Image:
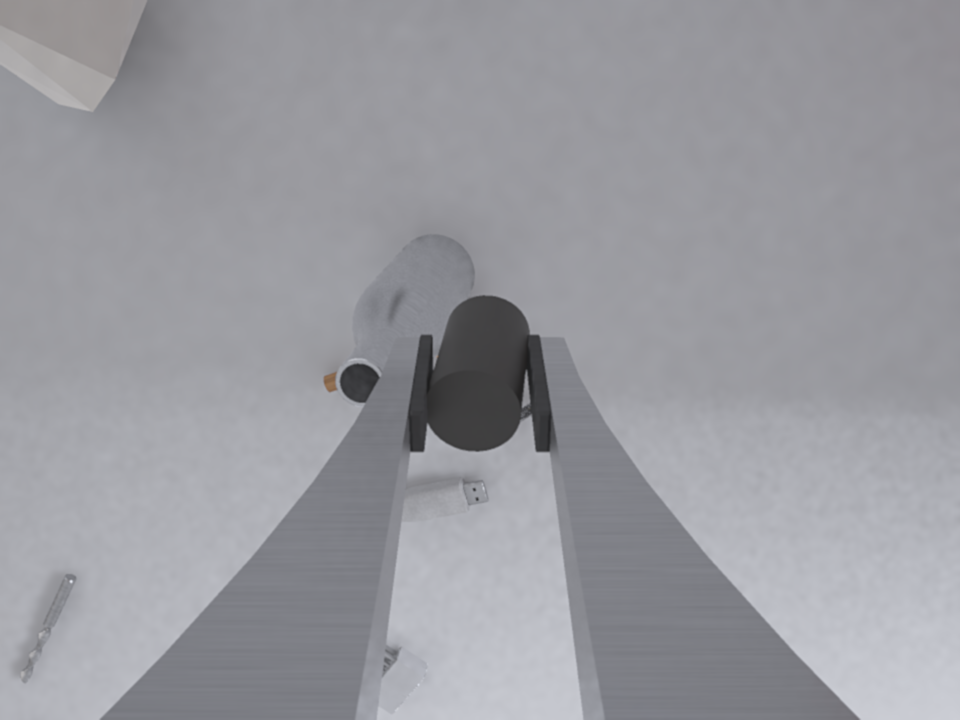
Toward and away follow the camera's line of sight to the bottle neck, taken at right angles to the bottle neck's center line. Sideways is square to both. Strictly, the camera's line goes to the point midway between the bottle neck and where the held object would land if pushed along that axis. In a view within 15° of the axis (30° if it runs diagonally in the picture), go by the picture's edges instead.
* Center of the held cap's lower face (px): (488, 332)
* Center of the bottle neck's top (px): (360, 383)
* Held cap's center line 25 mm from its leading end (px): (474, 403)
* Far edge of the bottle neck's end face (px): (349, 404)
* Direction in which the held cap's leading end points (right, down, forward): [0.10, -0.50, 0.86]
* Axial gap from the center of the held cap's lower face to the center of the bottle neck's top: 12.6 mm
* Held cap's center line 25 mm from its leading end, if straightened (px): (471, 377)
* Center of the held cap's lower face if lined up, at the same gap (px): (345, 405)
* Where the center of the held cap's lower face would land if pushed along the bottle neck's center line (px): (494, 313)
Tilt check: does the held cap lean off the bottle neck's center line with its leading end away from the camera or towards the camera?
Towards
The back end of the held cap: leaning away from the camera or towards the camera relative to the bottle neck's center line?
Away
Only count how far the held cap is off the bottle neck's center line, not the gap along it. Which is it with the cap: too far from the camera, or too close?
Too close to the camera, 28.0 mm.
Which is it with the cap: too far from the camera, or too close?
Too close to the camera, 28.0 mm.
